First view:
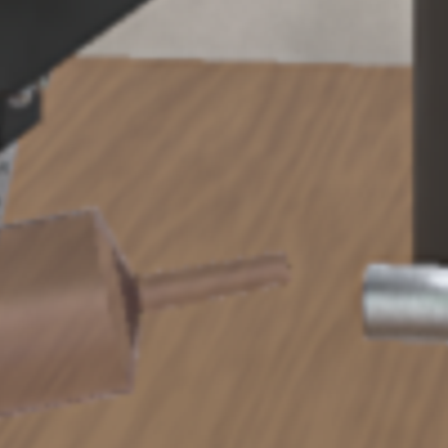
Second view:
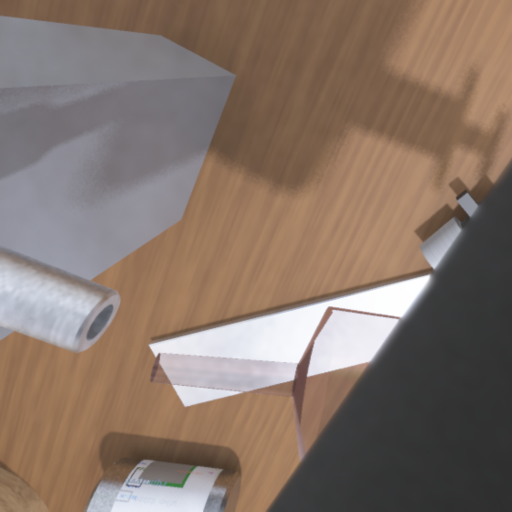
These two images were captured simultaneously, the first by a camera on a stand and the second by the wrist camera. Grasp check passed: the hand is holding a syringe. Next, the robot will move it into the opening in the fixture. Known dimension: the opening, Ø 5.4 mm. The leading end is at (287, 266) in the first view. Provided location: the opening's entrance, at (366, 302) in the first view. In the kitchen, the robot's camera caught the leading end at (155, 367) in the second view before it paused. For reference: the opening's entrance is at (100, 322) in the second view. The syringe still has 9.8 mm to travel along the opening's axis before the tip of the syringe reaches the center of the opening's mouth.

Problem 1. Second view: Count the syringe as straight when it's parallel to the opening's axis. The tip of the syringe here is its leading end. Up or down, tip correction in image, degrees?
Up 15°
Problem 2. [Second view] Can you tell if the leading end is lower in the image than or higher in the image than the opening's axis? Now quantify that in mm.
2.9 mm lower
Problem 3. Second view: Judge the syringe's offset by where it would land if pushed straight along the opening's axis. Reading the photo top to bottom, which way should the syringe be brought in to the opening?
Toward the top
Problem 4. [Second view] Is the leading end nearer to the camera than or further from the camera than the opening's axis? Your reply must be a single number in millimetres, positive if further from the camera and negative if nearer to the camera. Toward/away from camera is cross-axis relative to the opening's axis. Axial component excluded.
-2.8
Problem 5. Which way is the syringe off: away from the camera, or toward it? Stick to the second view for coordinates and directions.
toward
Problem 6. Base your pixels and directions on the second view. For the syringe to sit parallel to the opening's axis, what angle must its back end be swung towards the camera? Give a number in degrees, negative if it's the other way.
+1
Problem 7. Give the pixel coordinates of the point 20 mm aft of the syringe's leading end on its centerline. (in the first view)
(127, 297)
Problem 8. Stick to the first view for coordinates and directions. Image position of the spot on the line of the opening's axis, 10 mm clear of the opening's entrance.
(286, 298)
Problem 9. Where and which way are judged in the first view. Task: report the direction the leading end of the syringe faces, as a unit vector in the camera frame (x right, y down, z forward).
[0.98, -0.19, -0.02]
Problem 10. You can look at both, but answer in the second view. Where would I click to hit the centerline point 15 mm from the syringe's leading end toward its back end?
(270, 377)
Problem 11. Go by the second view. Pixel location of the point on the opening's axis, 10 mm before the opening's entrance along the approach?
(171, 349)
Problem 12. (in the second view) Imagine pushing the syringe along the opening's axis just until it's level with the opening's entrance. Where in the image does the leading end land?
(79, 339)
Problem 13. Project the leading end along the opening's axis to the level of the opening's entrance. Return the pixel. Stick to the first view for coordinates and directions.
(367, 270)
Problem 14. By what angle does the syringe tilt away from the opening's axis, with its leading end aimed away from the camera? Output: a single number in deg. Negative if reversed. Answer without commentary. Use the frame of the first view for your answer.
+7
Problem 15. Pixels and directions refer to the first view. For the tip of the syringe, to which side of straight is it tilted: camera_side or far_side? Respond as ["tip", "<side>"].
["tip", "far_side"]
